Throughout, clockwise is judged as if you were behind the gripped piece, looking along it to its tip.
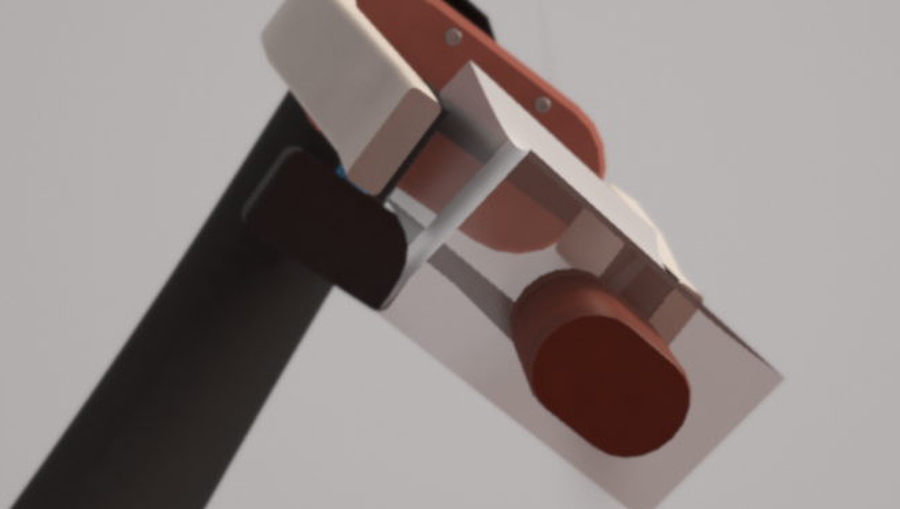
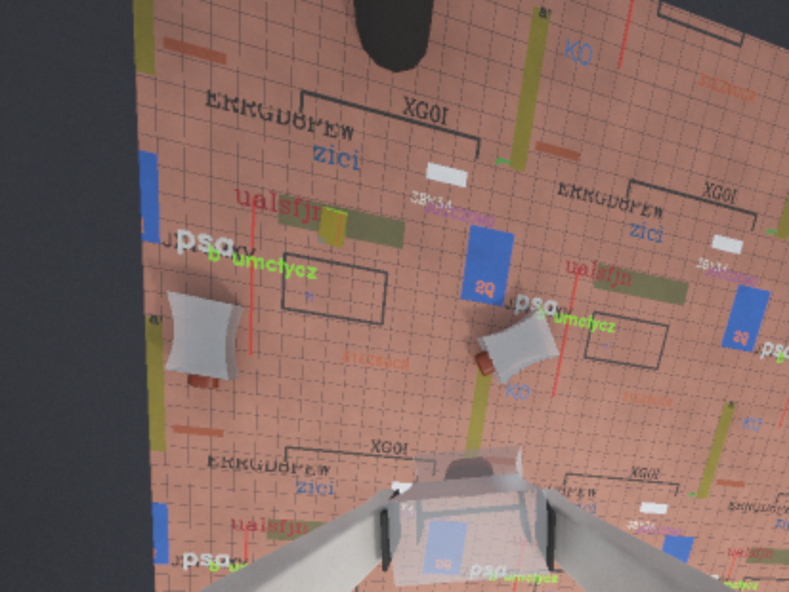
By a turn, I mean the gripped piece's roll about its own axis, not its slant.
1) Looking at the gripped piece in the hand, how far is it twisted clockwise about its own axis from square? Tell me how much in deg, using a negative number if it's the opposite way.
-5
